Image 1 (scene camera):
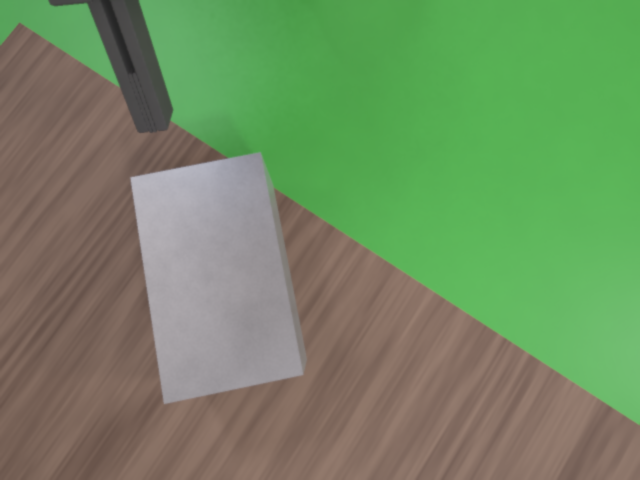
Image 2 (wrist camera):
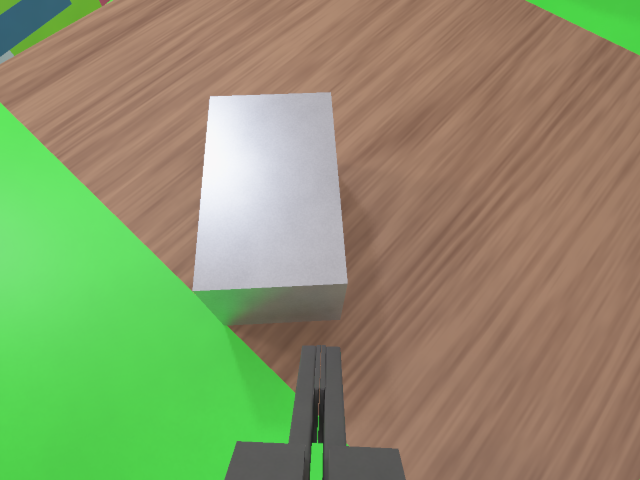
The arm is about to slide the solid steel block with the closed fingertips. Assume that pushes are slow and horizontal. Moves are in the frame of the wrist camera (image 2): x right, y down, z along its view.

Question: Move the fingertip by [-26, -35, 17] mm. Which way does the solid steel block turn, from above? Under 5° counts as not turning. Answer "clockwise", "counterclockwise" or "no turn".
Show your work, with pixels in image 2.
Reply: The push goes from [320, 368] to [258, 271].
In image 2, it goes mostly up.
The center of mass is at [276, 210]. Projected to the push's height, it's at [273, 193].
The push's line passes left of the center of mass.
Pushing up, left of the center of mass, turns it clockwise.
Answer: clockwise

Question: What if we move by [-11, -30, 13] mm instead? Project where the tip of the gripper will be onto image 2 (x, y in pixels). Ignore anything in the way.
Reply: [294, 285]

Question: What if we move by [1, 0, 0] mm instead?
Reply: [324, 368]

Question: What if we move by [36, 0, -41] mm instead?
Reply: [448, 415]

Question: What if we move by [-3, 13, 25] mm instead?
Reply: [313, 379]
